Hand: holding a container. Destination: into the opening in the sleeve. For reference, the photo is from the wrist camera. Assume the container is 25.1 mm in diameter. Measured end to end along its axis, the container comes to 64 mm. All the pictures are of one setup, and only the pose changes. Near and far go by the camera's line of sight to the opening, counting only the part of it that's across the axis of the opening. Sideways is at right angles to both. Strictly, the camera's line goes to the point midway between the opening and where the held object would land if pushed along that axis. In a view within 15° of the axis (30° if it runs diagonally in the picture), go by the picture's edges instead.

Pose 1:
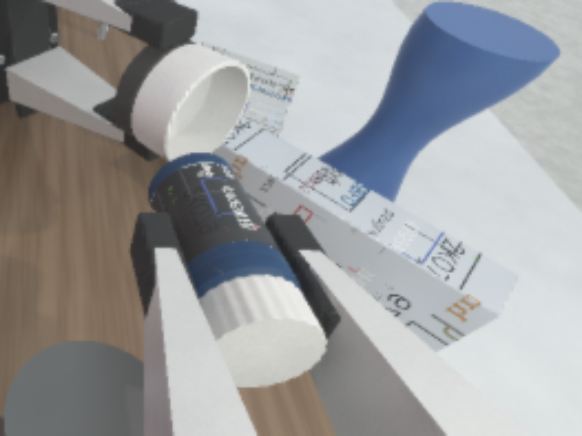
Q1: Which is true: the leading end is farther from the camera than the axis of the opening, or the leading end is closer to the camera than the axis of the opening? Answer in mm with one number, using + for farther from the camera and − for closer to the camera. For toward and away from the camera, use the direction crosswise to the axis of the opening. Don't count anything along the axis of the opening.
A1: -9

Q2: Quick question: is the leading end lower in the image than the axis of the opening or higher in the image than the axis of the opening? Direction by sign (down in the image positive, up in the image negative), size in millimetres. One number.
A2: 20

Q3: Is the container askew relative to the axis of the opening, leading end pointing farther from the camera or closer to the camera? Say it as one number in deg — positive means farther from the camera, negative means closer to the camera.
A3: 28
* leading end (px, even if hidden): [188, 185]
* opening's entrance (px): [208, 117]

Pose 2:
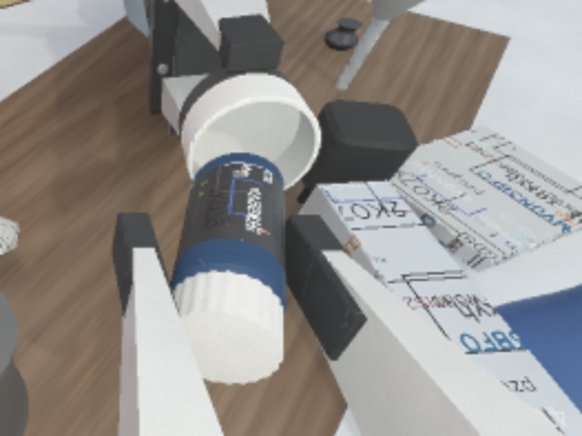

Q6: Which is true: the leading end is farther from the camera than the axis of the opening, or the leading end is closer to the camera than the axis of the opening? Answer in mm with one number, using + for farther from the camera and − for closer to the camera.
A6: 6

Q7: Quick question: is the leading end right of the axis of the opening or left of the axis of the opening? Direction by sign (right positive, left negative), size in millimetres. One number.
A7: -7
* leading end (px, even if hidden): [236, 185]
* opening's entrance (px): [251, 154]

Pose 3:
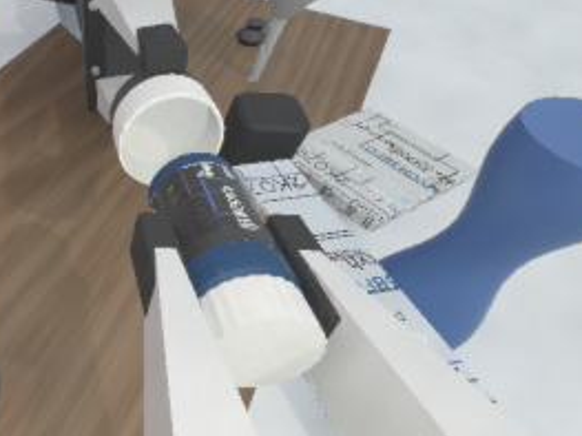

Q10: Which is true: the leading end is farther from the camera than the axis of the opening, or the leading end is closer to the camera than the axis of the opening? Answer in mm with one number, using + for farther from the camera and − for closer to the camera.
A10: 0

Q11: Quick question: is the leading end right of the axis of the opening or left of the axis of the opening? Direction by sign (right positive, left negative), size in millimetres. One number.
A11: 0

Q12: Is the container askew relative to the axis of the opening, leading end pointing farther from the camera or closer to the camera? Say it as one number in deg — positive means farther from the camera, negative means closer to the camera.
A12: 0
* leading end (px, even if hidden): [188, 185]
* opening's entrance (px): [170, 143]

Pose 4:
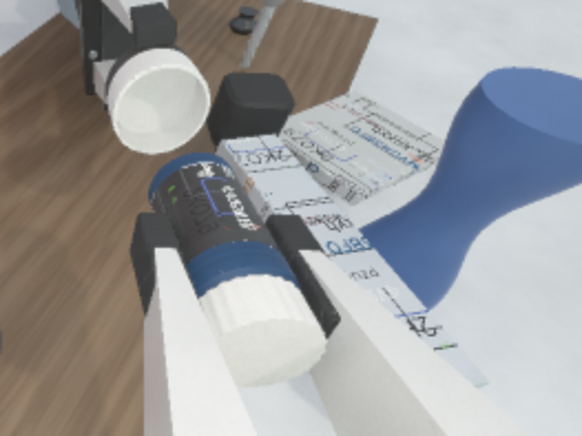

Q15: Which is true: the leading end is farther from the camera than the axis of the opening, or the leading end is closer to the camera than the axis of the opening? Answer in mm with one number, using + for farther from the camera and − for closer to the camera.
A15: 2

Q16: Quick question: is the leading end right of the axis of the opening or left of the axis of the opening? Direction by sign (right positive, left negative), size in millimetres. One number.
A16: -1

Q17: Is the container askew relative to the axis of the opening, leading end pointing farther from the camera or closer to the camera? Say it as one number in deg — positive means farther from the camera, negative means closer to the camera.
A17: 0
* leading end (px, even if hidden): [188, 185]
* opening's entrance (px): [160, 112]

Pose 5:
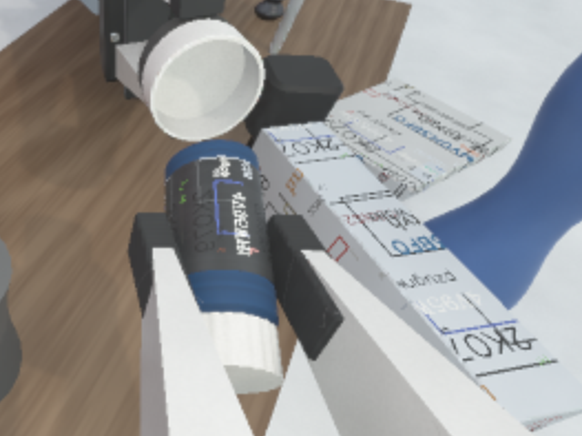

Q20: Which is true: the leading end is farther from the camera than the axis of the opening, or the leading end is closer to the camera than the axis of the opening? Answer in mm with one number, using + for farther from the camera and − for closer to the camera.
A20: 4

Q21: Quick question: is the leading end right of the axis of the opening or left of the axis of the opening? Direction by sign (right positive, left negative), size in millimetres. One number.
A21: -9

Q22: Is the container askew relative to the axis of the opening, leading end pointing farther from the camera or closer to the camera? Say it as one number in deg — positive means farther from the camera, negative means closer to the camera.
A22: -11
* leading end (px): [209, 164]
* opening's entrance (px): [206, 92]

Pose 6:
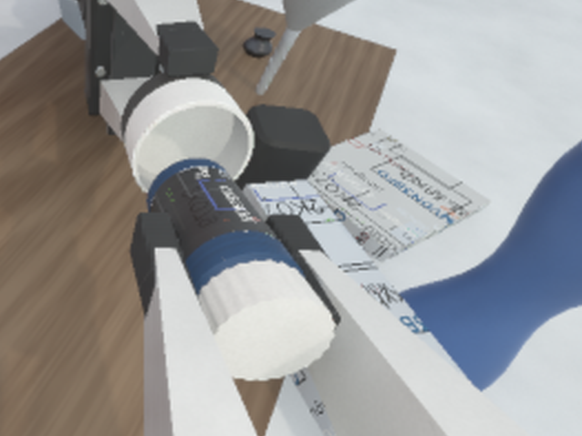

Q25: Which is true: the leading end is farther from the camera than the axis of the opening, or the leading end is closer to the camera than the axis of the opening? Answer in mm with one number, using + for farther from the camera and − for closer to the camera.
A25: 7

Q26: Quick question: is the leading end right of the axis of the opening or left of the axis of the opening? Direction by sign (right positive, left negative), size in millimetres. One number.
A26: -6

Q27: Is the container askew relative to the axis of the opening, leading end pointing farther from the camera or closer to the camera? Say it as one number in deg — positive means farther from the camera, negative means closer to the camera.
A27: 5
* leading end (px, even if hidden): [186, 192]
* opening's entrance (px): [191, 157]

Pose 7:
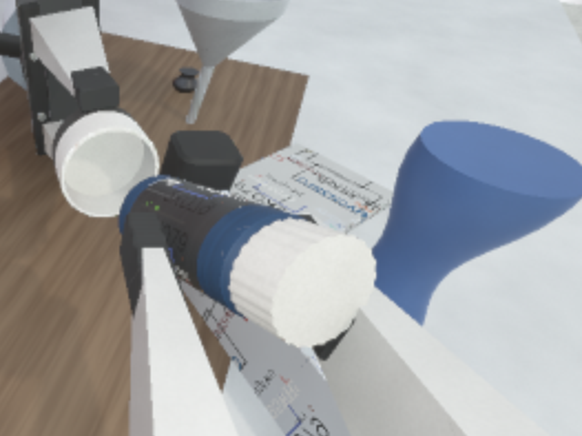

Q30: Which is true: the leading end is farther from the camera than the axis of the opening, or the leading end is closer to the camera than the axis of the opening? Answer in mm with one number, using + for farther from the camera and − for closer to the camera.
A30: 4

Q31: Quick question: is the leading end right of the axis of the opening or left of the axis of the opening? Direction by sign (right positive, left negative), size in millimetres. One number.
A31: 6

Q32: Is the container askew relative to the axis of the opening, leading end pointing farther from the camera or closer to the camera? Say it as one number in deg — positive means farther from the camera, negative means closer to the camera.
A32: 7
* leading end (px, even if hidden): [151, 213]
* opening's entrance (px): [109, 175]

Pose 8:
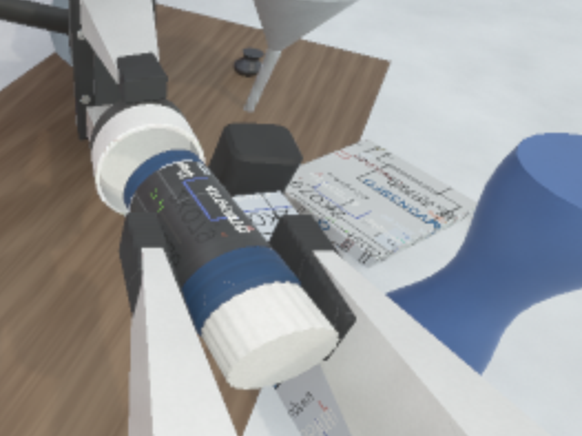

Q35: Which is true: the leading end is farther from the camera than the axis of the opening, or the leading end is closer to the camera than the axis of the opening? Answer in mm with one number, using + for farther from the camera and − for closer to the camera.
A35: -5

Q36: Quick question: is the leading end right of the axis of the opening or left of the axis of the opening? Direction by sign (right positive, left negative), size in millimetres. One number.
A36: 3

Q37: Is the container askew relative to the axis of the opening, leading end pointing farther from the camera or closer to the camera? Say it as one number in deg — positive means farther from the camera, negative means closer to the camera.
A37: -13
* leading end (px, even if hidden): [160, 180]
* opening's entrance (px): [149, 174]
